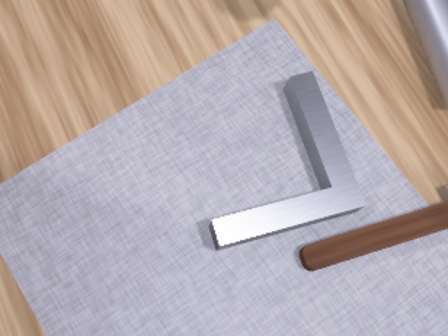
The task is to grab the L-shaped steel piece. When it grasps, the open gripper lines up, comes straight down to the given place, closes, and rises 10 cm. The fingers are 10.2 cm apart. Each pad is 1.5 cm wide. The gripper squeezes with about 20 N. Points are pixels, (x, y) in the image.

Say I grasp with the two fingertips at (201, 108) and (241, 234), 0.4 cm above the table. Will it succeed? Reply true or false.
false
